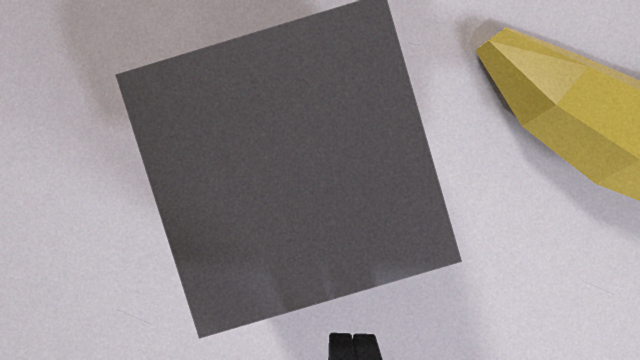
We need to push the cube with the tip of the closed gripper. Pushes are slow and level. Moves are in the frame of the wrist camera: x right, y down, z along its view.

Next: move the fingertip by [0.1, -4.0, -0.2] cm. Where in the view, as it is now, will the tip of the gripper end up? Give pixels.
[355, 201]

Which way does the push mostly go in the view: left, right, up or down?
up

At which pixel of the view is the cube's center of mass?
[297, 165]

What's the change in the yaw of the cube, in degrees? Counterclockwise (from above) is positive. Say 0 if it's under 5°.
15

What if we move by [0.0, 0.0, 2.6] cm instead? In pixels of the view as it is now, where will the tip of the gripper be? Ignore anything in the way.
[346, 319]

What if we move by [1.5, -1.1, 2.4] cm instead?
[393, 287]

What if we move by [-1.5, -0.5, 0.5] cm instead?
[297, 325]
